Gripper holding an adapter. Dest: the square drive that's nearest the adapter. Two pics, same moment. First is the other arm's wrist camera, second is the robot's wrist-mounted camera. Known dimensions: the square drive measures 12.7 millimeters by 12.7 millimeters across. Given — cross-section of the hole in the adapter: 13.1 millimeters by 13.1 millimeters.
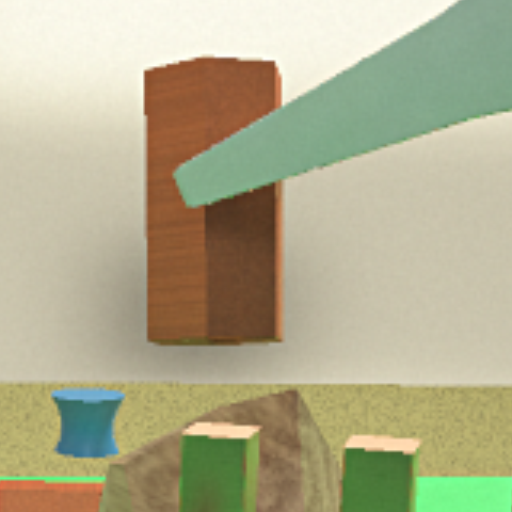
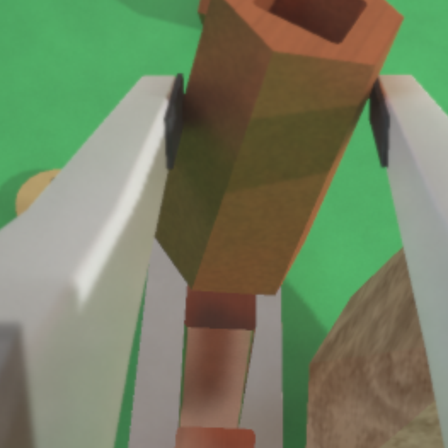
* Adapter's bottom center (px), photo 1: (216, 342)
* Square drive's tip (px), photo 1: (221, 430)
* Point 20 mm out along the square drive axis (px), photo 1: (226, 324)
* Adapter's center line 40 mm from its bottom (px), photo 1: (214, 125)
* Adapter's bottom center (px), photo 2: (227, 235)
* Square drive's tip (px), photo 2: (221, 296)
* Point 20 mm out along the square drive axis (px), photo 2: (228, 231)
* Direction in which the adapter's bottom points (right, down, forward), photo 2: [-0.26, 0.76, 0.60]
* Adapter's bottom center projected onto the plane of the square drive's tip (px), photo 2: (222, 289)
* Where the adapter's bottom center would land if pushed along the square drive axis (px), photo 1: (213, 429)
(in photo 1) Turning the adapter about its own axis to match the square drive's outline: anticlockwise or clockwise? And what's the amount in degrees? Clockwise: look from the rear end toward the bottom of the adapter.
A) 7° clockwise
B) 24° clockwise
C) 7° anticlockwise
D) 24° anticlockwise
D
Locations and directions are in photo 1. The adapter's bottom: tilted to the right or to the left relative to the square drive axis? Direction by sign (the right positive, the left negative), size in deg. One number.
3
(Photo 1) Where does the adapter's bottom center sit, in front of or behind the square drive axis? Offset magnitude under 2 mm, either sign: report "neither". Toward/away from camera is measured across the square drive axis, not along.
neither
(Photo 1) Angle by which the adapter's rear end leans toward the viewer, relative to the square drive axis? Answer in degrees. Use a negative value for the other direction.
-10
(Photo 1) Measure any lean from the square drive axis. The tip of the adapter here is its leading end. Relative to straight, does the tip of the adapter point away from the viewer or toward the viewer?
toward
